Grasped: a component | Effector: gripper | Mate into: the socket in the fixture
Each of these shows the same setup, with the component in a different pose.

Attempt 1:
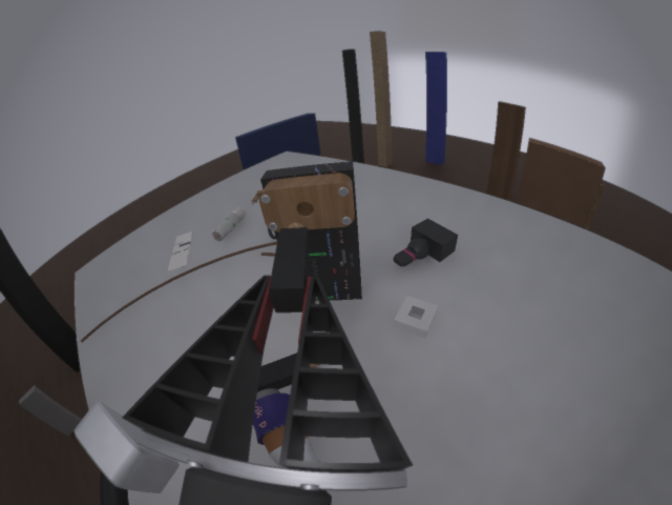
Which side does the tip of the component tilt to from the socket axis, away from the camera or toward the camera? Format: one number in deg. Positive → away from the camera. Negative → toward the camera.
0
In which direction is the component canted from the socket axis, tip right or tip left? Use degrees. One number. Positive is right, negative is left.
-5
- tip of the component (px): (296, 229)
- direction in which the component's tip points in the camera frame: [-0.05, -0.63, 0.77]
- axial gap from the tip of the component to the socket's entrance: 19.3 mm

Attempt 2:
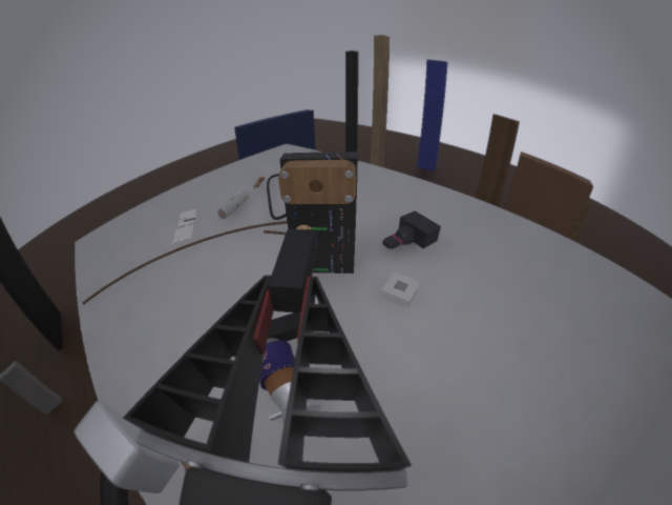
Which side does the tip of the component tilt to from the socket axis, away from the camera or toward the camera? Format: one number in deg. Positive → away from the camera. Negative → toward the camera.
0
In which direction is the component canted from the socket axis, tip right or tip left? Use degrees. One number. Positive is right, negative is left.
1
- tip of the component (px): (304, 231)
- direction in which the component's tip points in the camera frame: [0.05, -0.60, 0.80]
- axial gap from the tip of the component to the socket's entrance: 61.1 mm

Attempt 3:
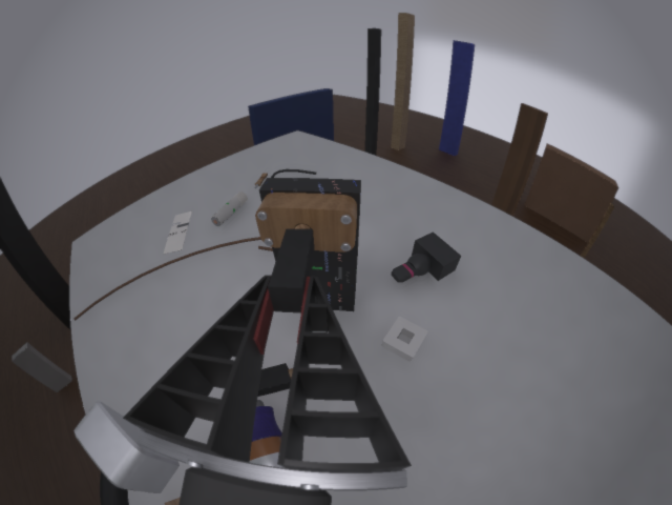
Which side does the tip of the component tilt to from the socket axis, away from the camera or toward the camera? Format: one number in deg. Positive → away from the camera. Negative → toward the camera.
6
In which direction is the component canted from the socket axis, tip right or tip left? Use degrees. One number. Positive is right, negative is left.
-3
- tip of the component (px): (302, 231)
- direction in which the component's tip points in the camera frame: [0.03, -0.61, 0.79]
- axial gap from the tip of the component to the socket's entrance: 2.1 mm

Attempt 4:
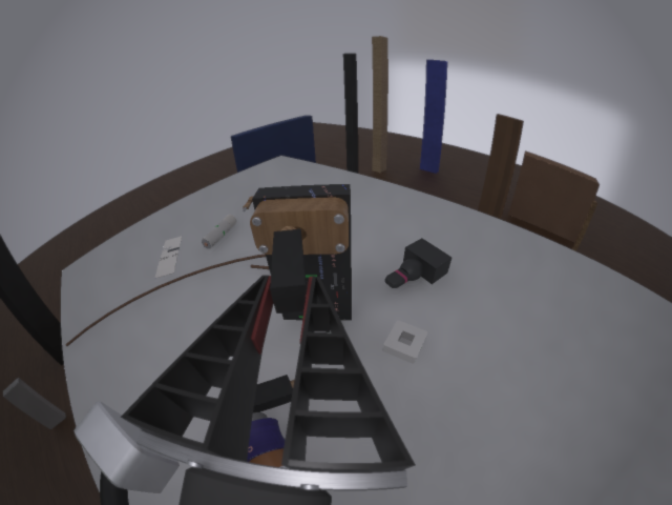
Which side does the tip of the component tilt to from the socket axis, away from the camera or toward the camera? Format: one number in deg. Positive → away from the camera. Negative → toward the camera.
4
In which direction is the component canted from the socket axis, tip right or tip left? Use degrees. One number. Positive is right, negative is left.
-10
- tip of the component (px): (288, 232)
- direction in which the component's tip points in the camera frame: [-0.15, -0.59, 0.80]
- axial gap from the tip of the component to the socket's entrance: 3.8 mm

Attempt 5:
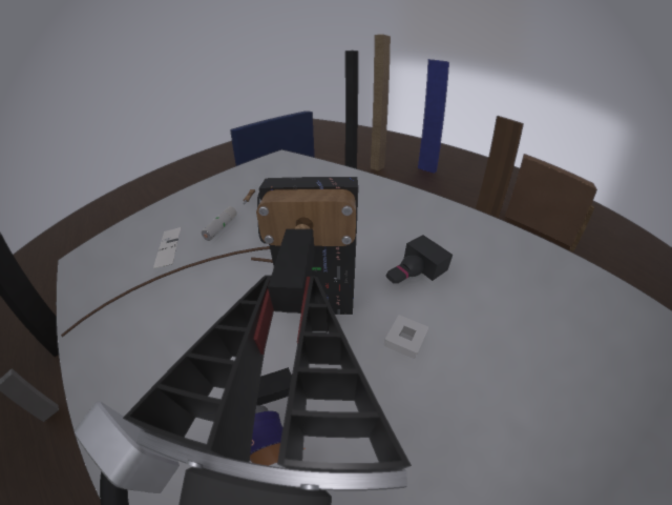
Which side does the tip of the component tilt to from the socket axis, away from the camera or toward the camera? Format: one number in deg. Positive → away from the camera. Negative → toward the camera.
0
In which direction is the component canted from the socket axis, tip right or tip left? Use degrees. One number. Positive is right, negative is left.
0
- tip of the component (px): (302, 231)
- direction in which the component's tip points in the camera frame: [0.03, -0.61, 0.79]
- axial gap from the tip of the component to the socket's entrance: 6.1 mm

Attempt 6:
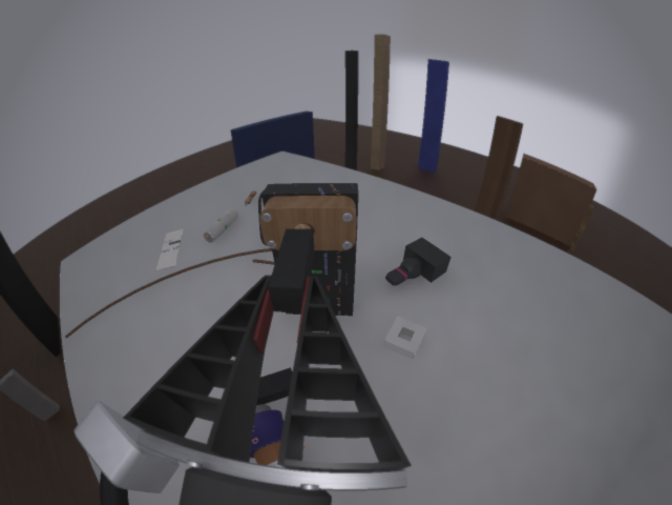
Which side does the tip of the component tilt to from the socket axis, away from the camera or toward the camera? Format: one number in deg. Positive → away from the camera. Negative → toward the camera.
0
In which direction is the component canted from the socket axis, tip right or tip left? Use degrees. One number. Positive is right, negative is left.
0
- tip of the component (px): (302, 230)
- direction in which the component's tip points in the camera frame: [0.03, -0.61, 0.79]
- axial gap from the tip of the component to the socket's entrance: 8.7 mm

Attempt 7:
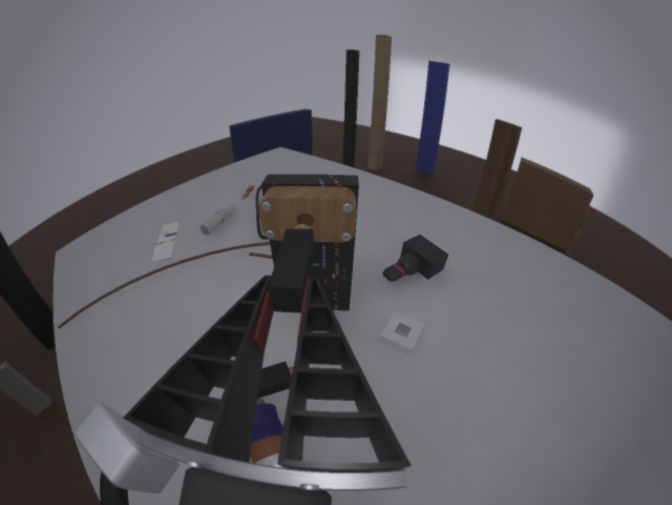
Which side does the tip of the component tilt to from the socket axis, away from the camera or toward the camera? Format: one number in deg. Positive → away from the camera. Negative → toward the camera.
0
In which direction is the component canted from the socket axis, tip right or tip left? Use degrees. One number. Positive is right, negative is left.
0
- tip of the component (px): (302, 230)
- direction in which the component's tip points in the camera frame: [0.03, -0.61, 0.79]
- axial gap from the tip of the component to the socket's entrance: 10.7 mm

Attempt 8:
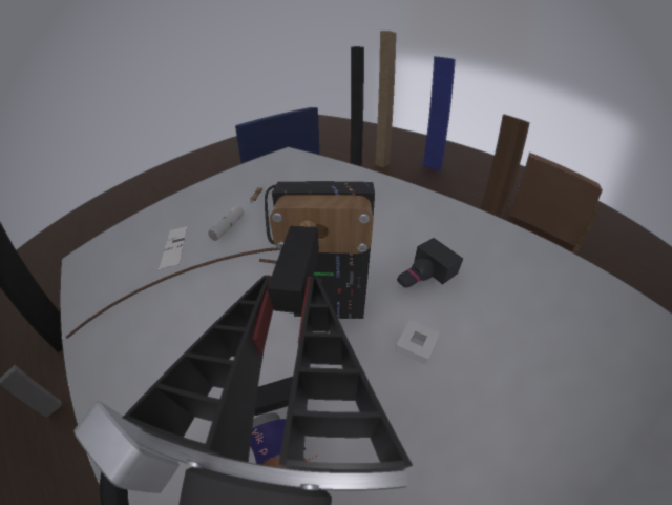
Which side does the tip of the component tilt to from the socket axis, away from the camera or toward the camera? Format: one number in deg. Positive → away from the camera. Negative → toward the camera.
-4
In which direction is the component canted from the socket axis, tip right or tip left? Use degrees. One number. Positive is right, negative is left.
2
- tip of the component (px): (308, 227)
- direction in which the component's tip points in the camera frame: [0.10, -0.66, 0.74]
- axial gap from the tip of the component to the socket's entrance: 1.1 mm
